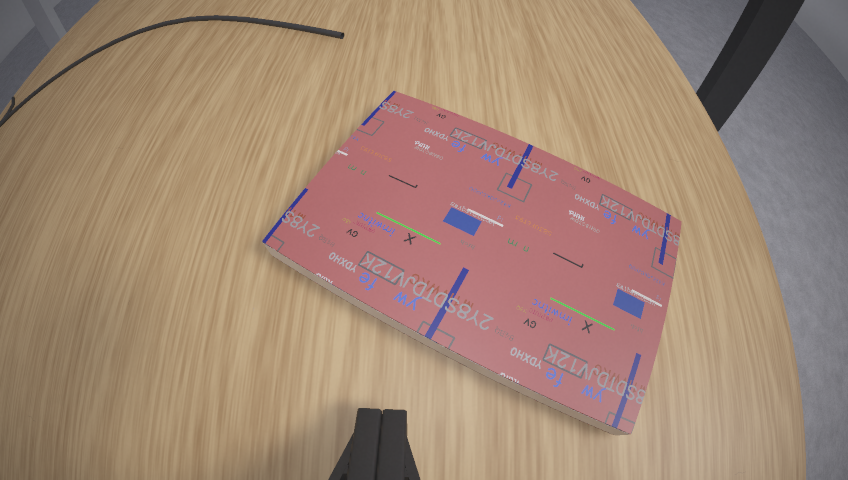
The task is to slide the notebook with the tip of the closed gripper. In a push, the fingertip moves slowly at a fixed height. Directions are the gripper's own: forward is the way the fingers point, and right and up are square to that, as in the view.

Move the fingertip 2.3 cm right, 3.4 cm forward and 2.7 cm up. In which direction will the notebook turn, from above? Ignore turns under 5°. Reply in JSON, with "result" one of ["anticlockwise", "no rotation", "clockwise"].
{"result": "no rotation"}
